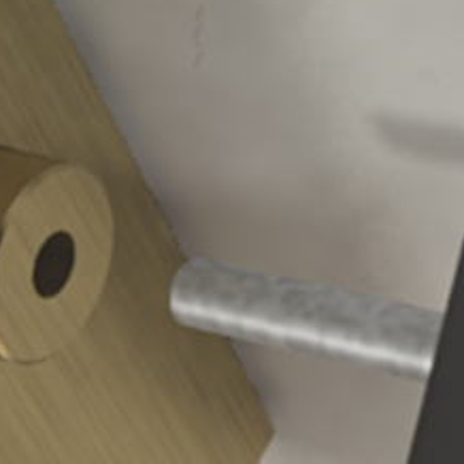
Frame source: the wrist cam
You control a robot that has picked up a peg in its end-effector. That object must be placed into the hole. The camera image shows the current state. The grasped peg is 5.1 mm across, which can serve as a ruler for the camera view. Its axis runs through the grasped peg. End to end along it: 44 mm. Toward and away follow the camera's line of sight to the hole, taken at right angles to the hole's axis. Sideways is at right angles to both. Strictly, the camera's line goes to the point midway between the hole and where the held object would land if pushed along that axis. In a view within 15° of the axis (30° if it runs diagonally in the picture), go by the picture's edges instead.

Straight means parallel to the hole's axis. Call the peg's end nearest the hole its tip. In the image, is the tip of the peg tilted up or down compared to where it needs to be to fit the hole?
down

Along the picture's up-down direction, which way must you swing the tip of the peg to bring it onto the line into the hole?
Upward

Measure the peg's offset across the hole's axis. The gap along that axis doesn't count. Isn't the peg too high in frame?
Yes

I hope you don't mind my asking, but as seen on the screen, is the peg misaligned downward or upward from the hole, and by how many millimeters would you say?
Upward, 0.8 mm

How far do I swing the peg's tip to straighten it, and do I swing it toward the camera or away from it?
3°, toward the camera

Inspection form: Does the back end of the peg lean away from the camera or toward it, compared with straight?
The back end leans 3° toward the camera.

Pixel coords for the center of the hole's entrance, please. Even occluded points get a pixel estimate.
[54, 264]

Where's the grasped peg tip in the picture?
[183, 289]

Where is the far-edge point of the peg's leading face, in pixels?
[196, 292]

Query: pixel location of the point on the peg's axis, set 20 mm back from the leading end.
[411, 342]

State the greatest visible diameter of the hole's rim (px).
71 px

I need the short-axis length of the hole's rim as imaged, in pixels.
39 px

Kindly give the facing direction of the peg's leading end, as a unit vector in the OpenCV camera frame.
[-0.88, -0.08, 0.46]

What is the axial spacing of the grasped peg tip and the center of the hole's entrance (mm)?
12.0 mm

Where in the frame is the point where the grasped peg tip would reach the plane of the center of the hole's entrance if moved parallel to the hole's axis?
[57, 255]
